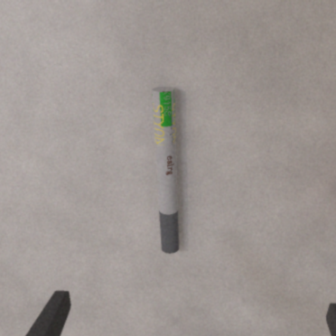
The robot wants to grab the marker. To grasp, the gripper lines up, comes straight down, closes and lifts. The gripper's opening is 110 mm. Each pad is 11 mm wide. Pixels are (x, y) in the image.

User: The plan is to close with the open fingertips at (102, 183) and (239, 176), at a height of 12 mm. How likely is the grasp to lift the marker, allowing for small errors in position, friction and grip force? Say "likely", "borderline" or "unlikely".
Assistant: borderline
